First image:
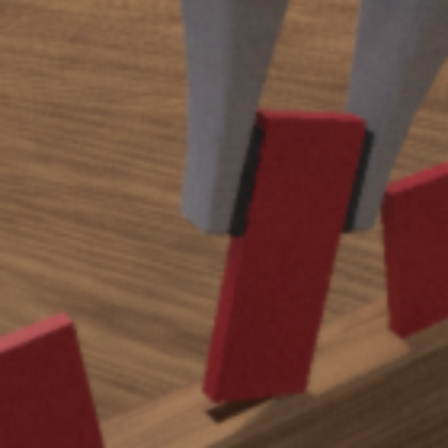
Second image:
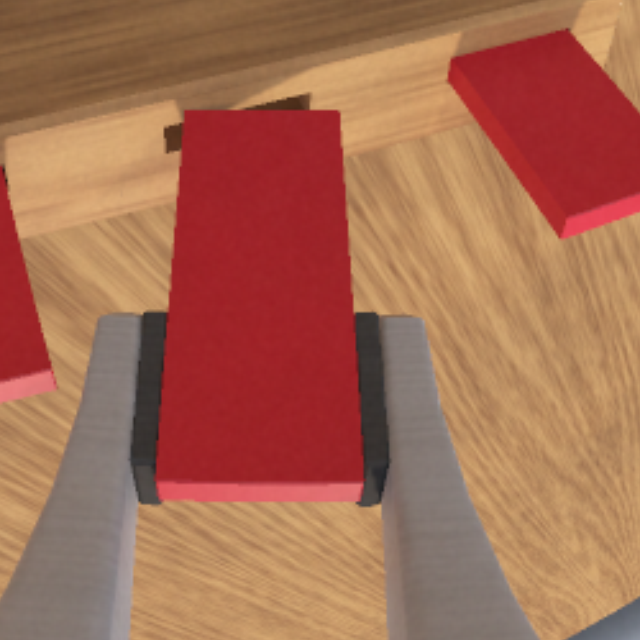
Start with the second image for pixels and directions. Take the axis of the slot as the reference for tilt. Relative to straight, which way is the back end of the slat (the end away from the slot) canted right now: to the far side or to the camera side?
Camera side
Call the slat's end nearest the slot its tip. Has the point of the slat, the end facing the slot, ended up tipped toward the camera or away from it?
Away from it
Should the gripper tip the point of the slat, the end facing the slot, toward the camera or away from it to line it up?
Toward the camera
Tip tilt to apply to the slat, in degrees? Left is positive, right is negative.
+19°
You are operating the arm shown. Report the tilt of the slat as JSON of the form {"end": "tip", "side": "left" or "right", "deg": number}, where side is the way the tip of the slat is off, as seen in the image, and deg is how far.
{"end": "tip", "side": "right", "deg": 19}
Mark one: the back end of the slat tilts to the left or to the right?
left
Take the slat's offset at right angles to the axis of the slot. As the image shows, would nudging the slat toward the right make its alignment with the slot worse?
Yes
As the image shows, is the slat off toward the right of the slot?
Yes
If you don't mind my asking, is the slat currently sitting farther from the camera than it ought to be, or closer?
closer
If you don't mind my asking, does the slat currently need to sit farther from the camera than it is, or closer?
farther
